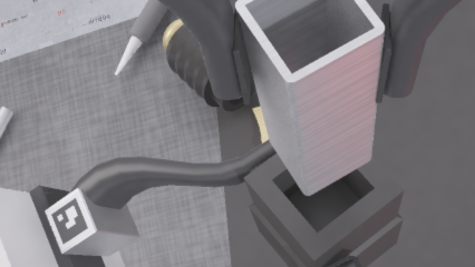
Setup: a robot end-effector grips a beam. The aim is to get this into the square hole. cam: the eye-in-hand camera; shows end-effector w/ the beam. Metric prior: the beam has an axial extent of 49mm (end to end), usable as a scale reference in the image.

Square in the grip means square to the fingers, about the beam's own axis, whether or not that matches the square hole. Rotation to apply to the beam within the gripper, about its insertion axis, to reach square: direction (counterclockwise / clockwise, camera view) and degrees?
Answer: clockwise, 31°

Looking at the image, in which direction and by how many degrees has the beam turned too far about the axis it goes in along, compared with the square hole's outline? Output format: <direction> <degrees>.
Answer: clockwise 8

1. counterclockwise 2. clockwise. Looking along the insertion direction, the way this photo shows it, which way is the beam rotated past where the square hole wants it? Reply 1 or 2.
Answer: 2

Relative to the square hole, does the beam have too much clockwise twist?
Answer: Yes.
